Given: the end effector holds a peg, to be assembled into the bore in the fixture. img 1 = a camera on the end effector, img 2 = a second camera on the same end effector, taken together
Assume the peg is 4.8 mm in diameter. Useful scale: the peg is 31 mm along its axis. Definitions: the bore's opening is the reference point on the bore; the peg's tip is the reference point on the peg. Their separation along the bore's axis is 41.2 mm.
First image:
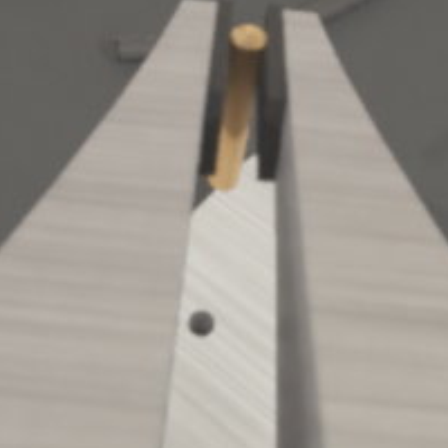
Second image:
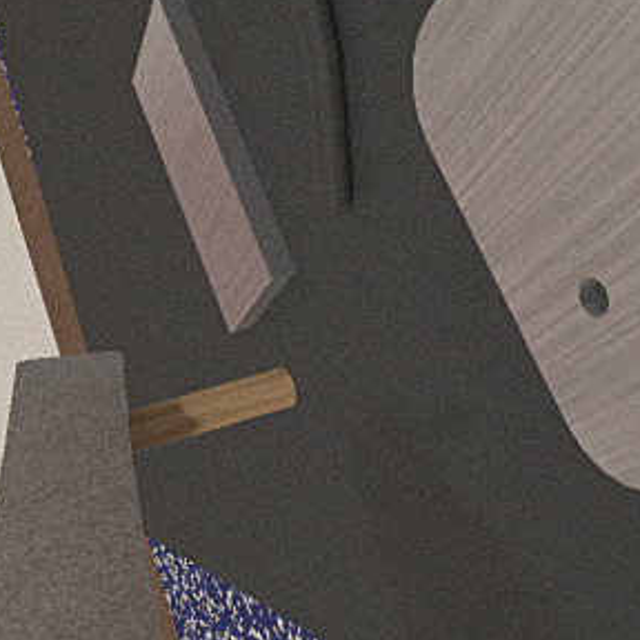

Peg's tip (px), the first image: (223, 178)
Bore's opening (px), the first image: (201, 323)
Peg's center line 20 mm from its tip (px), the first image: (239, 91)
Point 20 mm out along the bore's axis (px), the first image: (211, 261)
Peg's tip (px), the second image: (286, 386)
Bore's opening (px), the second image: (593, 297)
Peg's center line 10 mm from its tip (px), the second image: (208, 409)
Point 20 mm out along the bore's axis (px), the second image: (449, 342)
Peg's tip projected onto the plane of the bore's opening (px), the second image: (588, 294)
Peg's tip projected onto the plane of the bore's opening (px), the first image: (201, 319)

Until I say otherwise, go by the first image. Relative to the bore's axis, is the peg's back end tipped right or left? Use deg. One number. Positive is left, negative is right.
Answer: -1
